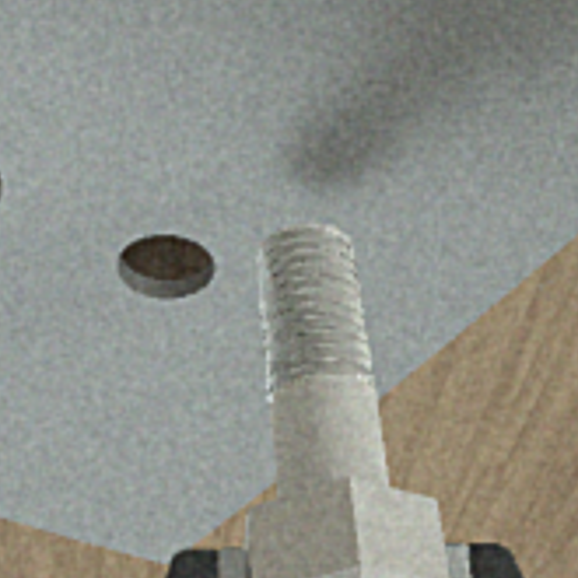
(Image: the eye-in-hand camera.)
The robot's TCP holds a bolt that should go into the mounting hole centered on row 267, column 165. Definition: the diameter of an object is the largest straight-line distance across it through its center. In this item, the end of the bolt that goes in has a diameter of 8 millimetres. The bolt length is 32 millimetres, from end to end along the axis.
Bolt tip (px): [304, 252]
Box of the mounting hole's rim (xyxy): [116, 234, 214, 299]
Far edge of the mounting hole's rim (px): [168, 299]
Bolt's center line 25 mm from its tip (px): [337, 534]
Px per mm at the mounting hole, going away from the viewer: 7.3
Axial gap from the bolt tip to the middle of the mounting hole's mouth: 7.3 mm
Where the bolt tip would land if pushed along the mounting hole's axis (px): [300, 188]
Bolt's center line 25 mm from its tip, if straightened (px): [321, 531]

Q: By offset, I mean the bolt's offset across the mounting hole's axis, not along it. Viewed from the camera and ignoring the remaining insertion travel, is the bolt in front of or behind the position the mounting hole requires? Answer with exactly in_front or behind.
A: in_front

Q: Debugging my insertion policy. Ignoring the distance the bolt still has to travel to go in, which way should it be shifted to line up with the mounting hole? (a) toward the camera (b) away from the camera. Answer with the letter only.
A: b

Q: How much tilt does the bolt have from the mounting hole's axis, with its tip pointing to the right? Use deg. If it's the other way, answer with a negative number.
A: -3

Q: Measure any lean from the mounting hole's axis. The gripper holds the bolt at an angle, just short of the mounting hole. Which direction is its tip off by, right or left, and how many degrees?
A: Left, 3 degrees
